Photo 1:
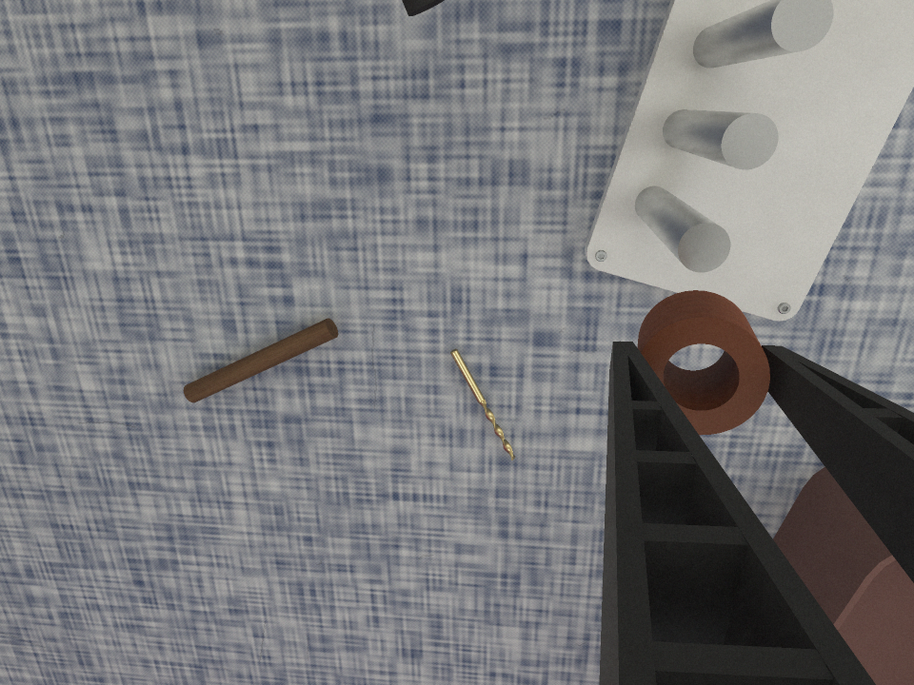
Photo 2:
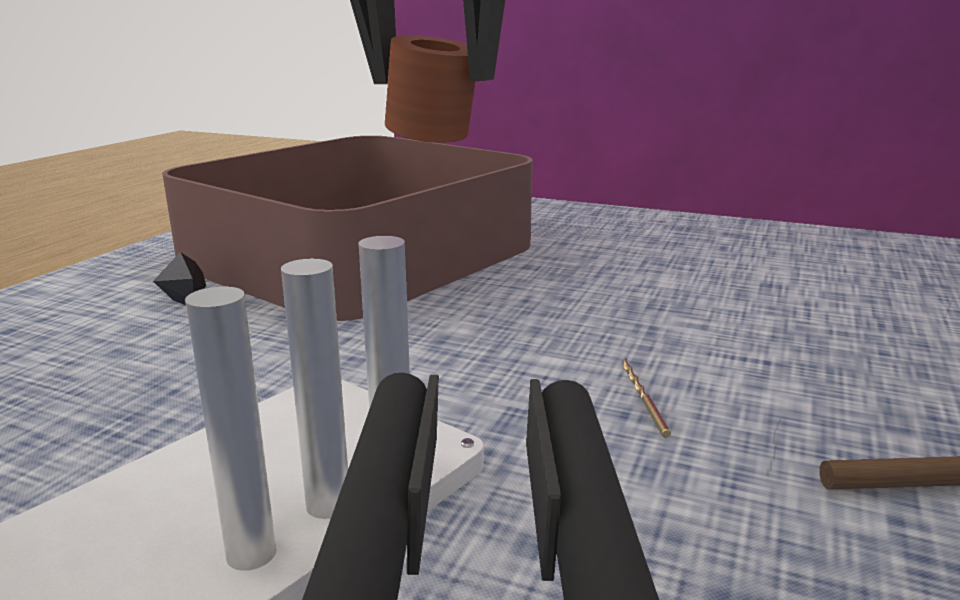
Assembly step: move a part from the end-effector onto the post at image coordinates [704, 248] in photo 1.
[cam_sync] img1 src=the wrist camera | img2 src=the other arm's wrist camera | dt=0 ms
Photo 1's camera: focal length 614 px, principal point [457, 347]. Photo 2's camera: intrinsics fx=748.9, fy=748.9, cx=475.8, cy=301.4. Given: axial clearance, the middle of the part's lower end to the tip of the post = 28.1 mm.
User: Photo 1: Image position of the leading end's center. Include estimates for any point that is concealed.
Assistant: [693, 342]
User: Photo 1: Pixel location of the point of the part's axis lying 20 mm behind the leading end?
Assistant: [699, 374]
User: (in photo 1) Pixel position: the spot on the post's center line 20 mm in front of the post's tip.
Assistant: [728, 268]
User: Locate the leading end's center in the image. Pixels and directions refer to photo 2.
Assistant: [426, 129]
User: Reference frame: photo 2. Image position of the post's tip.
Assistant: [381, 242]
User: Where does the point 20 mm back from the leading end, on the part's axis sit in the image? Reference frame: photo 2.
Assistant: [434, 52]
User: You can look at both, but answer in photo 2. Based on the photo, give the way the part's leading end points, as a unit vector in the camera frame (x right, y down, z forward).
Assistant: [-0.14, 0.87, 0.48]
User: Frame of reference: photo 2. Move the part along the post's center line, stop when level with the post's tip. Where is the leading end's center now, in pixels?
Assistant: [429, 231]
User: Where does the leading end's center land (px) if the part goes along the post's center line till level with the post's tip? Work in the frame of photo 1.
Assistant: [666, 301]
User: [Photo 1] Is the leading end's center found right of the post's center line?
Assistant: No
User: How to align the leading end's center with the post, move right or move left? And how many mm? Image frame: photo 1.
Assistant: Right, 7.1 mm
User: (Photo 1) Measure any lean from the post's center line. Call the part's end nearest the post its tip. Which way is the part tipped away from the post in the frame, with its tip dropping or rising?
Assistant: dropping
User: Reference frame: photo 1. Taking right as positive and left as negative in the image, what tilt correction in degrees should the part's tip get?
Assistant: -10°
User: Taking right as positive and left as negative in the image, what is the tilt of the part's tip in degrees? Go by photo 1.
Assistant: 10°
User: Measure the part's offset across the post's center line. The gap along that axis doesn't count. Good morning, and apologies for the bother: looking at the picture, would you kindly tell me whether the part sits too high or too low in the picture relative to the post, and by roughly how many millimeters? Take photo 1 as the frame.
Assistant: Too low, by 13.9 mm
